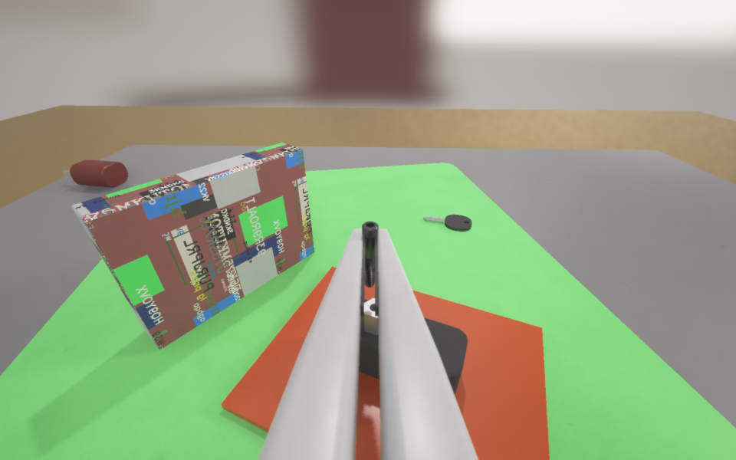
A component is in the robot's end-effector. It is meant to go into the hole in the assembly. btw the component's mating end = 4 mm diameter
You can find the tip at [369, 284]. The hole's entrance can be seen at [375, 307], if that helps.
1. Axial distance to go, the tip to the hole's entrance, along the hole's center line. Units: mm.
11 mm
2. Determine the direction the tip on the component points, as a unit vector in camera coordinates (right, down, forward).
[0.00, 0.84, 0.55]
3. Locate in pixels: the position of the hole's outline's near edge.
[374, 311]
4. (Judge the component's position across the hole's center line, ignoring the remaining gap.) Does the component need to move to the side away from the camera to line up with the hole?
No
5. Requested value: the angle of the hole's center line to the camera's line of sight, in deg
42.5°
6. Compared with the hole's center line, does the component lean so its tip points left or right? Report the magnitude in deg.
0.0°
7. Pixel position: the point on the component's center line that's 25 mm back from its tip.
[370, 235]
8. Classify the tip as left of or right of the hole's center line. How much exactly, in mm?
Left, 2 mm
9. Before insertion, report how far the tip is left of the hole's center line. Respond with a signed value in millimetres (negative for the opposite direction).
+2
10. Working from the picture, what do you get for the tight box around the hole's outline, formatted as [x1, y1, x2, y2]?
[369, 303, 380, 311]
